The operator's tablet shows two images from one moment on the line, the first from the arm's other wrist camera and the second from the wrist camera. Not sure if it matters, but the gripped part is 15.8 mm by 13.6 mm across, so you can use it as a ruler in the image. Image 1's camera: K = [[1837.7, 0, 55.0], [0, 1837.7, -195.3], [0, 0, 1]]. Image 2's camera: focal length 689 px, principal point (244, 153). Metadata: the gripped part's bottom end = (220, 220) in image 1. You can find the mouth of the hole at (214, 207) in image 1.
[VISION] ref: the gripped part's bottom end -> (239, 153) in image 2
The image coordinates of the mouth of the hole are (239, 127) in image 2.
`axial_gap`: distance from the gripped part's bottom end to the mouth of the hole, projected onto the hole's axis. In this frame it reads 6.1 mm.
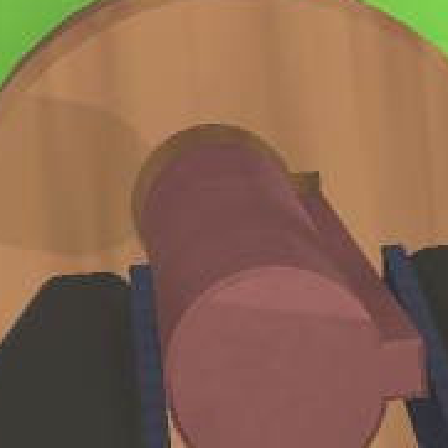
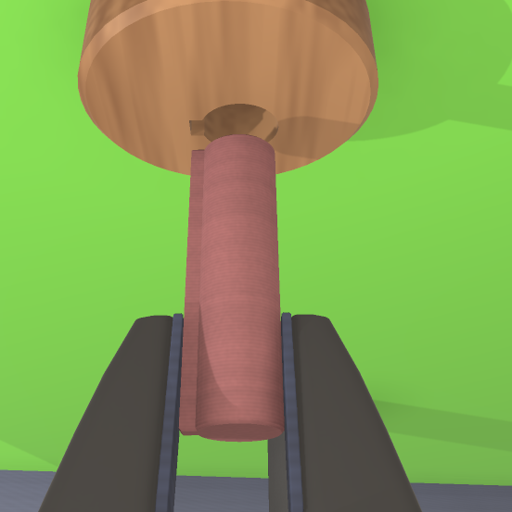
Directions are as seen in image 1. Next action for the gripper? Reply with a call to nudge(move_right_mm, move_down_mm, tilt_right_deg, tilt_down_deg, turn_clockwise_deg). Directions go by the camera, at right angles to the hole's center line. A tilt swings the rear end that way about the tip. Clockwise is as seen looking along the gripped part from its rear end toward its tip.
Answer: nudge(-0.1, 0.0, 0, 0, 0)
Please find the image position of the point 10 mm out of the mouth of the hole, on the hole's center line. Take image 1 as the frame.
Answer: (222, 229)
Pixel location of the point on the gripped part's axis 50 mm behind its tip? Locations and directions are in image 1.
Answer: (276, 378)
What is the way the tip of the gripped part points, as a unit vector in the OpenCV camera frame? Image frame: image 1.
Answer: [0.02, 0.03, 1.00]
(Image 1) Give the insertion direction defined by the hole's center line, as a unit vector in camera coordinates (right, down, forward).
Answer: [0.02, 0.03, 1.00]
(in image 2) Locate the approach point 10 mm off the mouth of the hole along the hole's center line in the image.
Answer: (239, 170)
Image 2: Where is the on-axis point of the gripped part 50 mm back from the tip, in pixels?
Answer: (239, 428)
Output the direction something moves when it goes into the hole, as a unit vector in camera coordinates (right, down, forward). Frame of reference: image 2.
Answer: [0.00, -0.83, 0.56]
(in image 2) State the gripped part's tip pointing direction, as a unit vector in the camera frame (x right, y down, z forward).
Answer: [0.00, -0.83, 0.56]
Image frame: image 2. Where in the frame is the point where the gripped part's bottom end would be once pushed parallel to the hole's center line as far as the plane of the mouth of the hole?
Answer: (239, 127)
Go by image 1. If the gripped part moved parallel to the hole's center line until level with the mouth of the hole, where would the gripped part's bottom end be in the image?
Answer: (215, 207)
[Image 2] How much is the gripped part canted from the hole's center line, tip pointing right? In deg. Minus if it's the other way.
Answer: 0.0
